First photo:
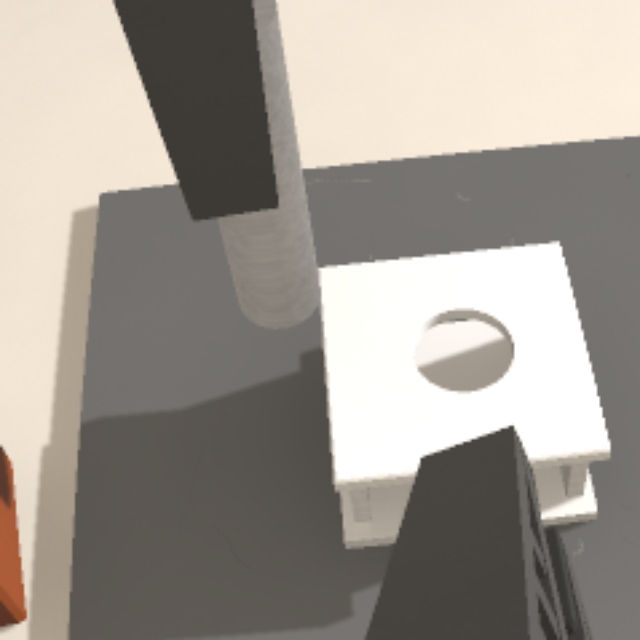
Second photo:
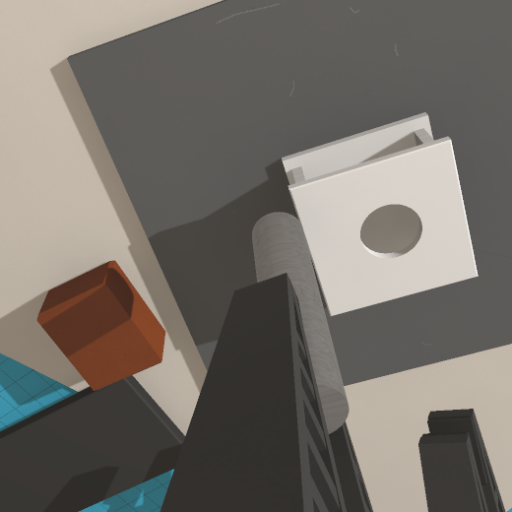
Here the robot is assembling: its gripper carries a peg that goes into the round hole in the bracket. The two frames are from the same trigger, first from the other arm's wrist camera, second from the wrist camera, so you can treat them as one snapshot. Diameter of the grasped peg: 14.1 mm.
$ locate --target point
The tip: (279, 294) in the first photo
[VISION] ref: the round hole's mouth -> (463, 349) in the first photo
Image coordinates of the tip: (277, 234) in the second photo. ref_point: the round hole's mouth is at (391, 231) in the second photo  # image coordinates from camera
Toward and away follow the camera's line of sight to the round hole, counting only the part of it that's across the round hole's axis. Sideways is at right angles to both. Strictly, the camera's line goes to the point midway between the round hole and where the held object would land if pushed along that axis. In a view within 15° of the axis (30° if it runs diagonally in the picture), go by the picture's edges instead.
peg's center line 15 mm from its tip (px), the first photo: (268, 240)
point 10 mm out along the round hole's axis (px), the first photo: (463, 312)
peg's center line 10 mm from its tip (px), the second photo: (281, 254)
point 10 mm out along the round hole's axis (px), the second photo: (400, 249)
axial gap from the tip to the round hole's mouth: 4.9 mm
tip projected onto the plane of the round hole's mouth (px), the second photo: (276, 226)
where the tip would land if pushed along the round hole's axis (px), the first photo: (283, 311)
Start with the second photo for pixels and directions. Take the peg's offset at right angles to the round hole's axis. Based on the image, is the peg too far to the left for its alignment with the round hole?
Yes
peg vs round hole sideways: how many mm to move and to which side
29.5 mm, right
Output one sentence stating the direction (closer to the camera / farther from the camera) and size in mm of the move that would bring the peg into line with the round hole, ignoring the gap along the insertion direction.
Move it 13.1 mm farther from the camera.
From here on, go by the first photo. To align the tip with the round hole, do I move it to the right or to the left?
right
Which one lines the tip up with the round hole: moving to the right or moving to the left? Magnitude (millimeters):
29.9 mm right
